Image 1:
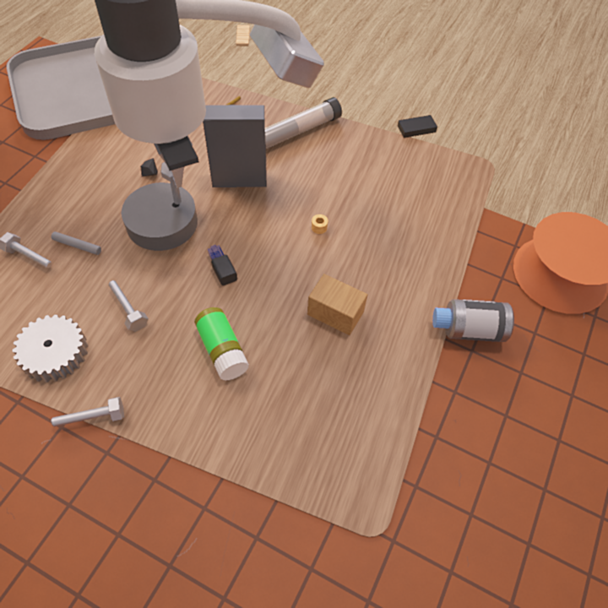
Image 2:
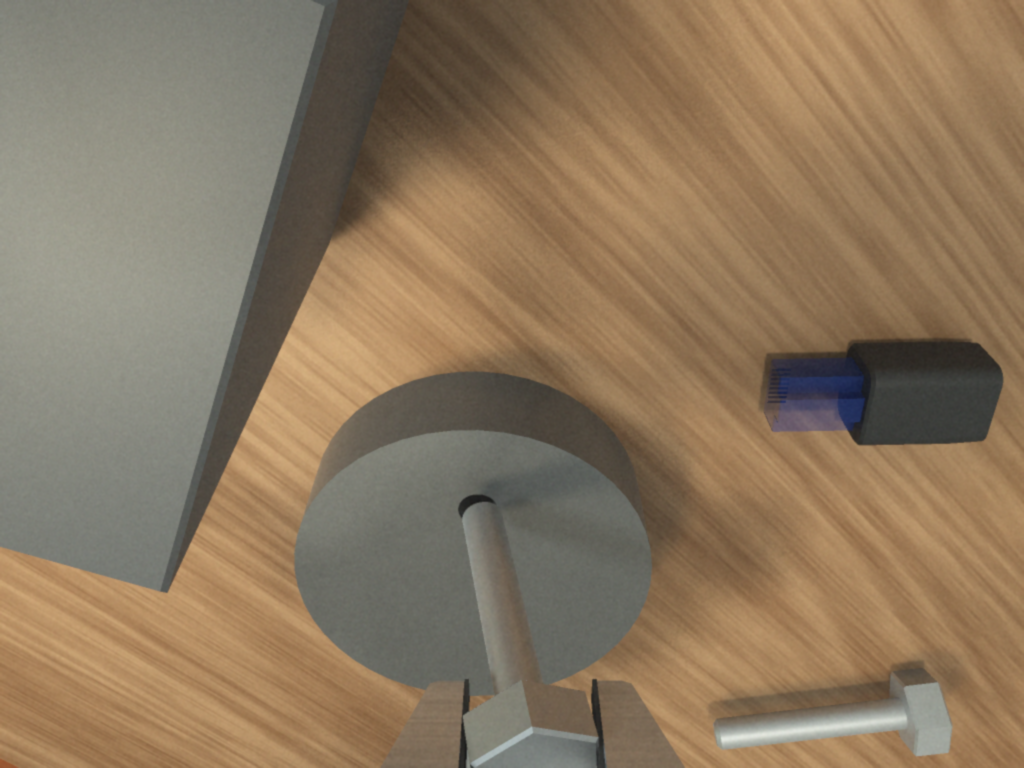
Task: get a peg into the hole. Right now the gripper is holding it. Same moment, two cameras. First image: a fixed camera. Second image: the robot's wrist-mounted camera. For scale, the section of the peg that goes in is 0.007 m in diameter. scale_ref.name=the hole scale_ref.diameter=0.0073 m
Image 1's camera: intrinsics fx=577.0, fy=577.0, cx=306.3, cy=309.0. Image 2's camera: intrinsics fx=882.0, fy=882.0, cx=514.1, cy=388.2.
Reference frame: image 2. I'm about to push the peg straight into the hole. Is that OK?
No. Tilt the peg's tail end 9.8° left, pivoting on its tip. Move the peg 0.7 mm left and 2.4 mm away from the camera. Then guide it straight in.
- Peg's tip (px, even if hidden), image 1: (177, 201)
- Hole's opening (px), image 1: (175, 204)
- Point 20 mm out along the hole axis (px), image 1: (172, 189)
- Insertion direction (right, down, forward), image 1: [-0.03, 0.53, 0.85]
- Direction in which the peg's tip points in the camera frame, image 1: [-0.09, 0.39, 0.92]
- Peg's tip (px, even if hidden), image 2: (481, 514)
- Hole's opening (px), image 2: (478, 510)
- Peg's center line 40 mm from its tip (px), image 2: (521, 701)
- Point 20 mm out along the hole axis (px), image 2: (473, 589)
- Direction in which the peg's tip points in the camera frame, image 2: [-0.17, -0.53, 0.83]
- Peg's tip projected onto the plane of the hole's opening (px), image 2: (482, 499)
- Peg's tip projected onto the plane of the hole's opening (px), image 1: (178, 204)
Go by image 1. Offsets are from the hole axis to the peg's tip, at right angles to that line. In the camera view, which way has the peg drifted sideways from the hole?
To the right
